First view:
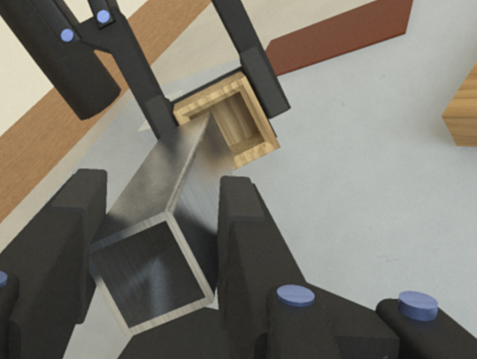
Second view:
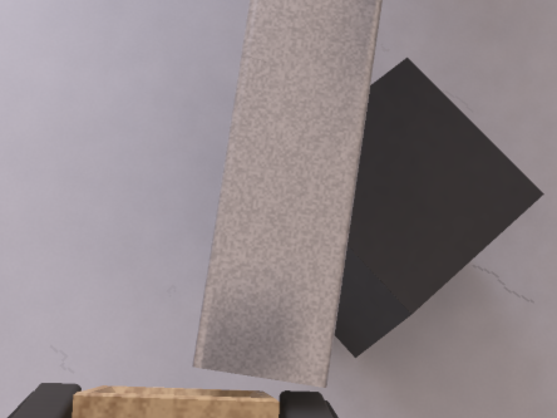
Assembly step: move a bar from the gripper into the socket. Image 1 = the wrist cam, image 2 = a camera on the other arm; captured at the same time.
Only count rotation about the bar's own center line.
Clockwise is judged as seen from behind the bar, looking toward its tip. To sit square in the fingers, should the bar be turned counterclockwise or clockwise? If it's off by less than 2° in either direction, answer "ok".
Clockwise
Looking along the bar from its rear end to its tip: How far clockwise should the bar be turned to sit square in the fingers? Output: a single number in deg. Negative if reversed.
30
